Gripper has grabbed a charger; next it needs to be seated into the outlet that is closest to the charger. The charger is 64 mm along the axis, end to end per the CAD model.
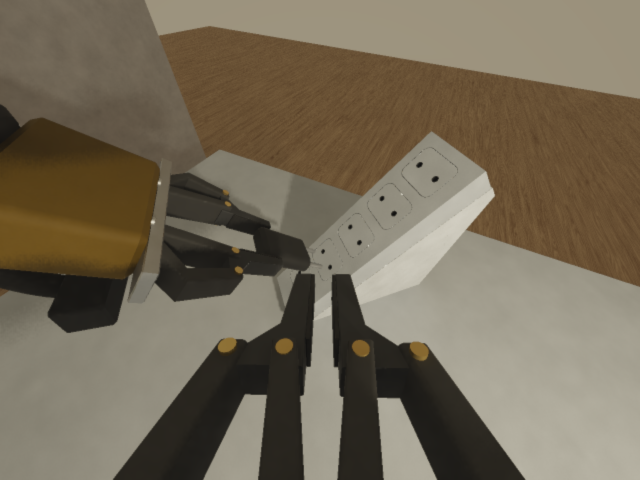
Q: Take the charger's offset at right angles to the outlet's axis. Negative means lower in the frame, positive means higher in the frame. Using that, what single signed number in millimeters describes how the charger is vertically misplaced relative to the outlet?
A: -2.1 mm
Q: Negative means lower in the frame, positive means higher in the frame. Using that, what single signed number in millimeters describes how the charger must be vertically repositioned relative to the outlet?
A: +2.1 mm
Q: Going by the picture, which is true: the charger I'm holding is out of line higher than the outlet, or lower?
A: lower
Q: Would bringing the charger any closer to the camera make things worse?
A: No
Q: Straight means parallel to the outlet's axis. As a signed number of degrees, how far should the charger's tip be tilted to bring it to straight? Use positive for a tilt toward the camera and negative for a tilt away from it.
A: -2°
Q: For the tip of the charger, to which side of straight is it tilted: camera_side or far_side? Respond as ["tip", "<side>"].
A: ["tip", "camera_side"]
